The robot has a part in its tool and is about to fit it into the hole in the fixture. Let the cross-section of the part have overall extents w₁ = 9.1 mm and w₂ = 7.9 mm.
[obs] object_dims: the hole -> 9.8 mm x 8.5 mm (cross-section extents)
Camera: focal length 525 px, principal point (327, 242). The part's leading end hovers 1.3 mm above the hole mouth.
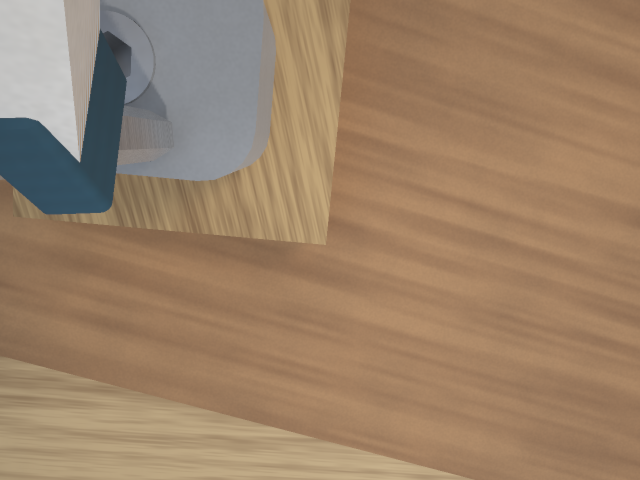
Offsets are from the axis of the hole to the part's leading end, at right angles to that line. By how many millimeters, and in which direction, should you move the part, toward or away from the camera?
10.7 mm away from the camera

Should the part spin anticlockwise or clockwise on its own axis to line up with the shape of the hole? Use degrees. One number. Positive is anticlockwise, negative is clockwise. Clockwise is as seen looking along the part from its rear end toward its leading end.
-8
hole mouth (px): (107, 59)
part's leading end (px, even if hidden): (152, 135)
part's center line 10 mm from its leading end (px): (135, 135)
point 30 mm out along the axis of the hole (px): (18, 22)
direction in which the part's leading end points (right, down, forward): [-0.04, -0.19, 0.98]
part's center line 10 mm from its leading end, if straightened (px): (135, 135)
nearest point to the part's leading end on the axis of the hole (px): (104, 57)
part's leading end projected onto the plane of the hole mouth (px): (154, 135)
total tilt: 0°
